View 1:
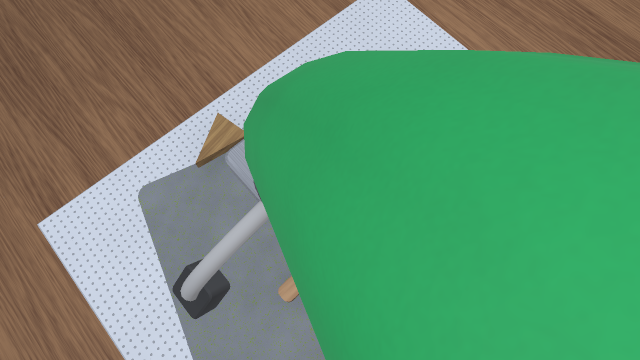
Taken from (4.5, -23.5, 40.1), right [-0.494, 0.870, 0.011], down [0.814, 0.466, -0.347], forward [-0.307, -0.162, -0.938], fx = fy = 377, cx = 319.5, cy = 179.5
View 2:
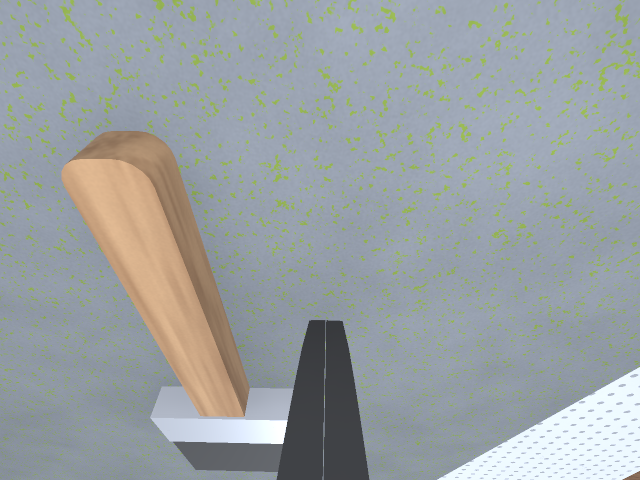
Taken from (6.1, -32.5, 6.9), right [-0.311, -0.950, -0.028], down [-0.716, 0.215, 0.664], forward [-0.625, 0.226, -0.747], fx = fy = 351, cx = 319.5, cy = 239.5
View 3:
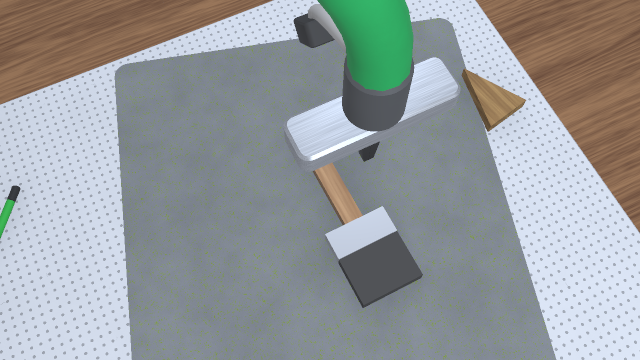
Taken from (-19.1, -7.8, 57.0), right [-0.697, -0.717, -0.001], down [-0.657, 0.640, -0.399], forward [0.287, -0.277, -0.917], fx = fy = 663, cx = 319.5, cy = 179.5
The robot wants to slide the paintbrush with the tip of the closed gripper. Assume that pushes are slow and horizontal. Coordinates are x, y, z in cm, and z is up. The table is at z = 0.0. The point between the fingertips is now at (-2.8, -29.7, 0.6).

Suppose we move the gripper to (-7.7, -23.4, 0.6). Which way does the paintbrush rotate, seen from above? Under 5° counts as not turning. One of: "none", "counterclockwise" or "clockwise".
none

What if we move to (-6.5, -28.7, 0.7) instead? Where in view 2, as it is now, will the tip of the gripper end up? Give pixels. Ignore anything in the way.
(331, 390)

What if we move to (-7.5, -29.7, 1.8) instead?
(364, 429)

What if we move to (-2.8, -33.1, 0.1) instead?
(434, 295)
